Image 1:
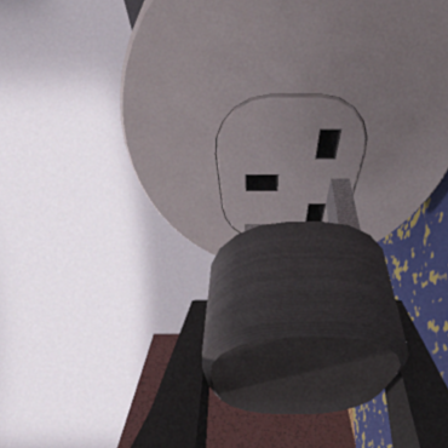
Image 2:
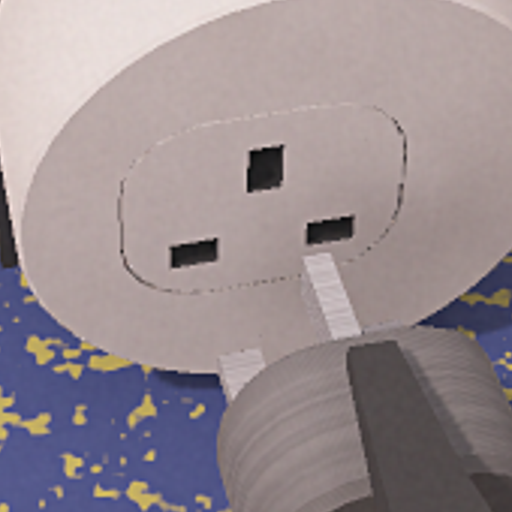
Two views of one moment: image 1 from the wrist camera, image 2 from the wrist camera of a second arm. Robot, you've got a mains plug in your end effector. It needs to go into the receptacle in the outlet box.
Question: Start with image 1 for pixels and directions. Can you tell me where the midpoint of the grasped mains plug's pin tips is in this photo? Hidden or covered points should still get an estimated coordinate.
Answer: (290, 229)
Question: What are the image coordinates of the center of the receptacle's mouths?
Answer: (287, 183)
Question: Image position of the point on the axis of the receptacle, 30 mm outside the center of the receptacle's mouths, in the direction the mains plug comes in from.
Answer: (292, 263)
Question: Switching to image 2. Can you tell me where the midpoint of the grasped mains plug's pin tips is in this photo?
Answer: (312, 303)
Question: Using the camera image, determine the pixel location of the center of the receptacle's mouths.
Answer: (264, 201)
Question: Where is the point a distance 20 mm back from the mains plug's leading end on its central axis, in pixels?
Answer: (353, 415)
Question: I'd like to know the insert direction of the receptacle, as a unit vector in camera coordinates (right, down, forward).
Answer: [-0.21, -0.64, 0.74]
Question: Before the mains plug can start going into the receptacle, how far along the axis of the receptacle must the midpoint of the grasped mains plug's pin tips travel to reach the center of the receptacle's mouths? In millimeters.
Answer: 21 mm
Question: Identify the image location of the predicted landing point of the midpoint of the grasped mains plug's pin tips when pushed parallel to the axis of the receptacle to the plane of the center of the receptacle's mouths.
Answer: (277, 198)
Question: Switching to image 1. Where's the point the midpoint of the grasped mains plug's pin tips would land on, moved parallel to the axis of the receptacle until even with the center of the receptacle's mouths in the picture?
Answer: (287, 176)
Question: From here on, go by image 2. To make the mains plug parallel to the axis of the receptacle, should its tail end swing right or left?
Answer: Left
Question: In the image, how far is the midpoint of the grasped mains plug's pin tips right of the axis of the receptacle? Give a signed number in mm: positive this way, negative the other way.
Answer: 2
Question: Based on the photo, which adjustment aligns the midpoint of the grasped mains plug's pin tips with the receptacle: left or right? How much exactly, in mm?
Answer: Left, 2 mm
